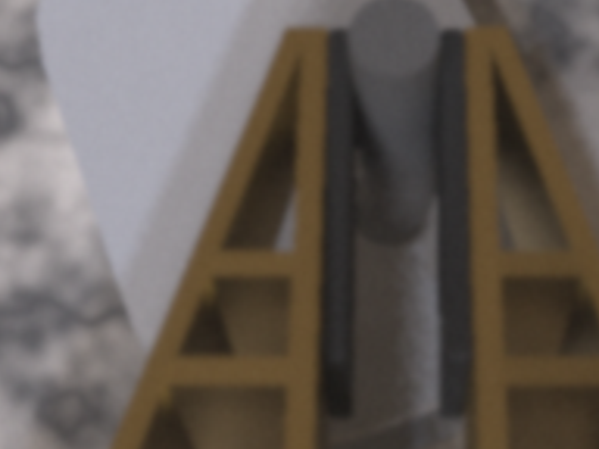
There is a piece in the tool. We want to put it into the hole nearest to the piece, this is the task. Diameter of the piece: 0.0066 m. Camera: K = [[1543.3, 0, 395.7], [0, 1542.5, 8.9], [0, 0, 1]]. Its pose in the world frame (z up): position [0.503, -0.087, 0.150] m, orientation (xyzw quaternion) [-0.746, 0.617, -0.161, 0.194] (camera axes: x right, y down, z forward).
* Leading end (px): [398, 196]
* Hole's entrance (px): [389, 207]
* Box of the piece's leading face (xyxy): [362, 162, 434, 231]
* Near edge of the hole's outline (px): [389, 243]
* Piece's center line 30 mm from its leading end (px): [394, 54]
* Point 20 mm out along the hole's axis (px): [388, 115]
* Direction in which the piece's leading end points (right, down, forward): [0.01, 0.46, 0.89]
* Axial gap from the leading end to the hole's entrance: 2.7 mm
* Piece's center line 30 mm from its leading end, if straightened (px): [398, 41]
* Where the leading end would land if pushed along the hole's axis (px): [398, 207]
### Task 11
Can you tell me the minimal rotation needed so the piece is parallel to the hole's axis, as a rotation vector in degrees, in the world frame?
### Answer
[0, 2, 0]
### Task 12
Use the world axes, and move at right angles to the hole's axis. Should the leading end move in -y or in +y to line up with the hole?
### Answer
+y
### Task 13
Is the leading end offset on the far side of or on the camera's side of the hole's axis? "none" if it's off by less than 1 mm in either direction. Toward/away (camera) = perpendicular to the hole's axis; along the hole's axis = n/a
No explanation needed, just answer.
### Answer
none
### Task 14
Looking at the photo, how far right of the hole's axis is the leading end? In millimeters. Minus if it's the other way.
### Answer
0.8
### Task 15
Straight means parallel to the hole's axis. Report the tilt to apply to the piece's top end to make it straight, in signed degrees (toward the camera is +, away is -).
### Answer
-2°
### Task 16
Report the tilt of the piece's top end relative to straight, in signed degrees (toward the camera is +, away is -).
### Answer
+2°
